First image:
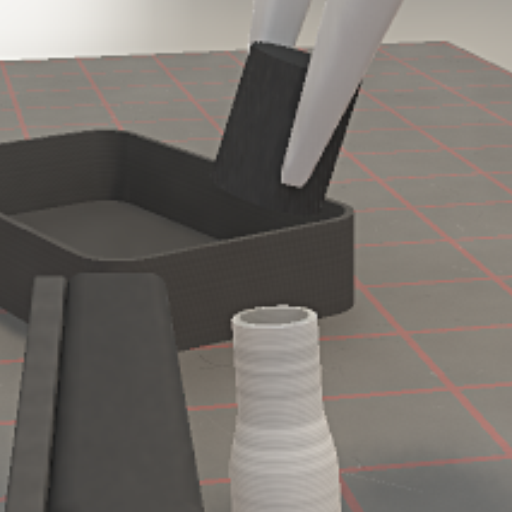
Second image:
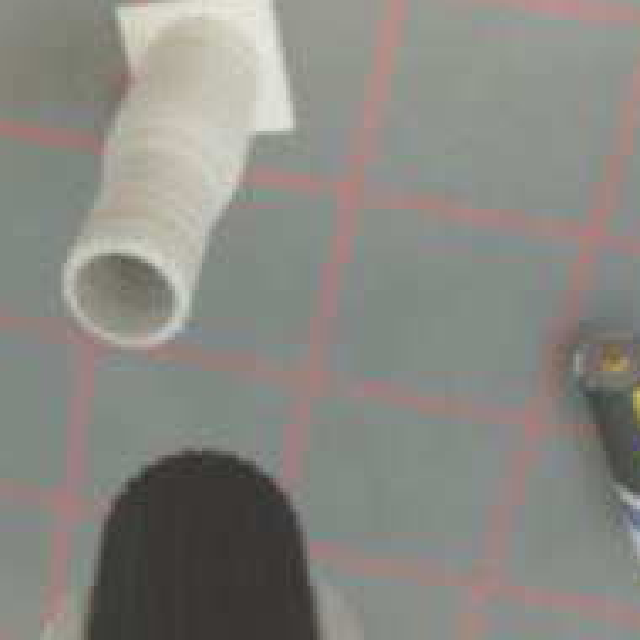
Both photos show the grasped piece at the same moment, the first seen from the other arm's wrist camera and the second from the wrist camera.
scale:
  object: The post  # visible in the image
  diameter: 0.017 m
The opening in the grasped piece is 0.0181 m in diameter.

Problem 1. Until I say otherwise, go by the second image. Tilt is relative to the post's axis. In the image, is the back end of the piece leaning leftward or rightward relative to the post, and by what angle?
Rightward, 6.1°
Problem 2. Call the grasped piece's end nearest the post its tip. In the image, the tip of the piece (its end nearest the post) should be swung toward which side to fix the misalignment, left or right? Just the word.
right
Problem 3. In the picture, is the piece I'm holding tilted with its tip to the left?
Yes
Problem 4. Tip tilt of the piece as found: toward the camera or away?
As found, the tip is tilted 20.1° away from the camera.
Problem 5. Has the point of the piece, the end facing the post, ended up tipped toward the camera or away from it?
Away from it
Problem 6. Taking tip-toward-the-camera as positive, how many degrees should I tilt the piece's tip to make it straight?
20.1 degrees
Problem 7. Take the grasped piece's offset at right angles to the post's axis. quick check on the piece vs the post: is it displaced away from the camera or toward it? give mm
away from the camera, 2.5 mm
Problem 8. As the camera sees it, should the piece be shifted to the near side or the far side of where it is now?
the near side
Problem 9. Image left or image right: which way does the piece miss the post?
Image right
